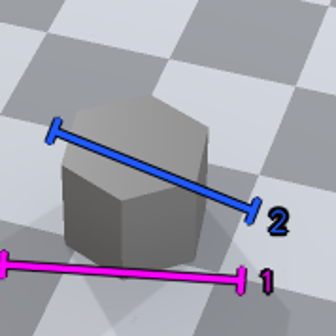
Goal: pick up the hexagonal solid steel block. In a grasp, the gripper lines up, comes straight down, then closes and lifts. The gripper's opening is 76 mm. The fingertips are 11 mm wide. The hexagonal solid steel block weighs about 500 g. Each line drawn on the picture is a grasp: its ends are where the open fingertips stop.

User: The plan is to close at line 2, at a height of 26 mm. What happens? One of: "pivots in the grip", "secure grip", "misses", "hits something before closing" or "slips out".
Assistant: secure grip
